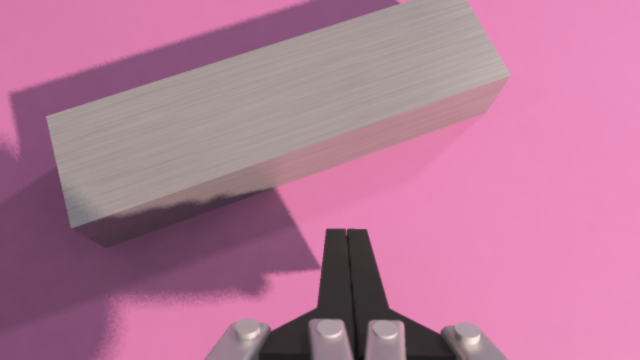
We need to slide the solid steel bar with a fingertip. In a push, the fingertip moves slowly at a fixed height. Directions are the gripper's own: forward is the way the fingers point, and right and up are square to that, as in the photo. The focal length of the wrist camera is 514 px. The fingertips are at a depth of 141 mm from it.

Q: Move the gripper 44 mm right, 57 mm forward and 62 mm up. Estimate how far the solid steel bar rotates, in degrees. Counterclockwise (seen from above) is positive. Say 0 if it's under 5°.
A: 20
